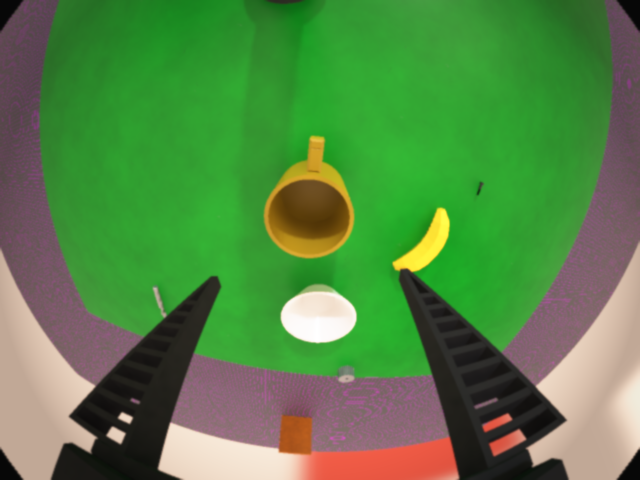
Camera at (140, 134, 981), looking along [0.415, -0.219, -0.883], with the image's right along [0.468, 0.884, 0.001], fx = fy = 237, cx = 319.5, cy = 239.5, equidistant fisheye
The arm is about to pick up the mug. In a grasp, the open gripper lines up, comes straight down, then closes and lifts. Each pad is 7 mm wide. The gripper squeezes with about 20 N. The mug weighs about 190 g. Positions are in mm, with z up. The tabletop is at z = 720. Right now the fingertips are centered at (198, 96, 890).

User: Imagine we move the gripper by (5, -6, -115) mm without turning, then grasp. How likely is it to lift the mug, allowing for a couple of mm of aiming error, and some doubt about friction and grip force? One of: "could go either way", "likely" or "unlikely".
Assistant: likely

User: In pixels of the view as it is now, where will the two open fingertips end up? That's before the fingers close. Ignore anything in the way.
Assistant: (262, 212) and (358, 206)

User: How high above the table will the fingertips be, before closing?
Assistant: 55 mm

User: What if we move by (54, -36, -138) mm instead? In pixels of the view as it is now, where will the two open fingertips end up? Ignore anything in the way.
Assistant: (268, 251) and (349, 248)

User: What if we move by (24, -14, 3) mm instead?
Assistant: (228, 322) and (388, 318)

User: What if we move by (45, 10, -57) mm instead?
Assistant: (291, 273) and (406, 266)

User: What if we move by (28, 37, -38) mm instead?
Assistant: (309, 255) and (442, 248)

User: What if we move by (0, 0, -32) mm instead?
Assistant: (237, 249) and (384, 242)

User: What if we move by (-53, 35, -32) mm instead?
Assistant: (233, 145) and (406, 136)

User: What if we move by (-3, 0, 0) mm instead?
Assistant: (216, 277) and (397, 270)
